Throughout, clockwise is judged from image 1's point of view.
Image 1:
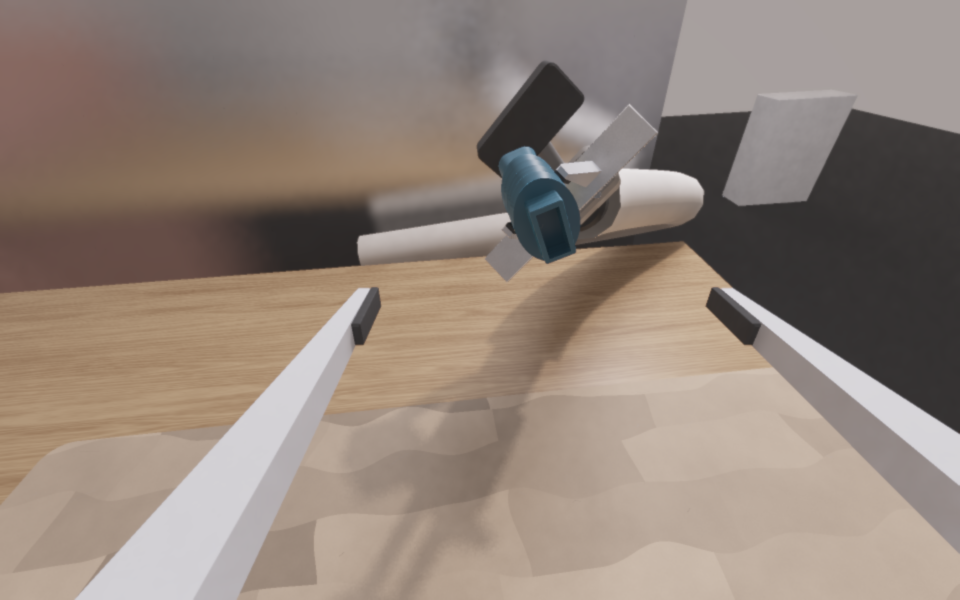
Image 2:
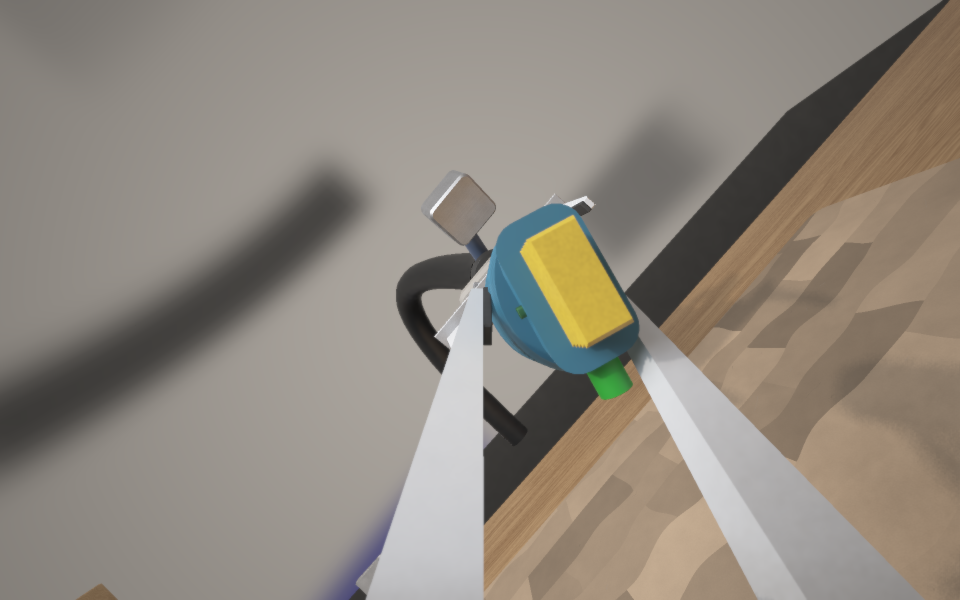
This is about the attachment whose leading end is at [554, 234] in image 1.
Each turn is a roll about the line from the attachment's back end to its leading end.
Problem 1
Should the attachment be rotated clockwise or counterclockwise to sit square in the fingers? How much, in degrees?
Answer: counterclockwise, 29°
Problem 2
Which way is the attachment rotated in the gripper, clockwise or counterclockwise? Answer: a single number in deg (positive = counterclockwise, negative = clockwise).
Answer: -29
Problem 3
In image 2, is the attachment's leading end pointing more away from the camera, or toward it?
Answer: away
